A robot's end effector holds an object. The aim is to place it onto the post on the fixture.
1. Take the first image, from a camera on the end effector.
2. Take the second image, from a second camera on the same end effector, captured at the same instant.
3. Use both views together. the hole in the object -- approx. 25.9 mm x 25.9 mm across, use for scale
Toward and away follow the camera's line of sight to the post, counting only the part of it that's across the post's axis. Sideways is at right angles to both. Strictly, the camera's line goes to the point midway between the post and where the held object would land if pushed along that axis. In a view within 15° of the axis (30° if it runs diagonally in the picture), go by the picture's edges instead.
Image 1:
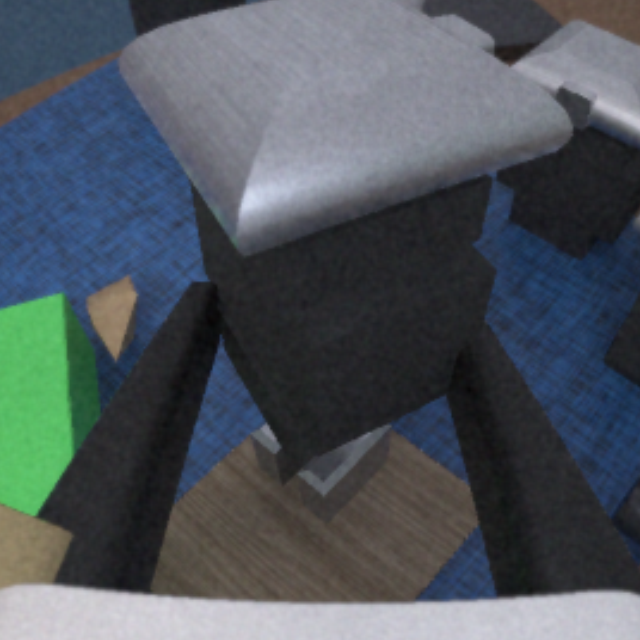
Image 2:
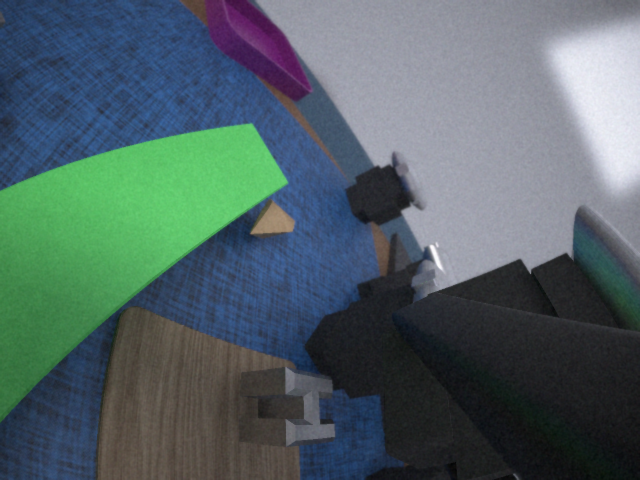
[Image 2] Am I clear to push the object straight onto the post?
No. Swing the object's back end 5° towards the camera, pivoting on its leading end. Turn it 19° counterclockwise, as seen from its back end. Shift the object 0.29 cm up in the image. Then guide it straight on.
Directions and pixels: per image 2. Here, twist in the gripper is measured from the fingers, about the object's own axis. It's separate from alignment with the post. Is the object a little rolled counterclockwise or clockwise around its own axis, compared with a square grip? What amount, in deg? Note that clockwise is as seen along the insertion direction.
29° counterclockwise
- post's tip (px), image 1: (320, 426)
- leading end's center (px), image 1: (325, 369)
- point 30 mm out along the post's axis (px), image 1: (315, 360)
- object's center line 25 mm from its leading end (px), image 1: (326, 286)
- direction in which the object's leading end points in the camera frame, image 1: [-0.01, 0.67, 0.74]
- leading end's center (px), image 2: (402, 406)
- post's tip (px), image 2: (316, 407)
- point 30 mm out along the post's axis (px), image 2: (403, 396)
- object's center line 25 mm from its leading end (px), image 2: (490, 383)
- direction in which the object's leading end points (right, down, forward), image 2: [-0.87, 0.35, 0.35]
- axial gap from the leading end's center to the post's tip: 2.96 cm
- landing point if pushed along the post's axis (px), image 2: (316, 416)
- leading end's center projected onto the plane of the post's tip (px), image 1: (329, 433)
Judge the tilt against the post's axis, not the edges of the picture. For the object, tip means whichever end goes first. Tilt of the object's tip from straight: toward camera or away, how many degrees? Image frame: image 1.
Toward, 5°
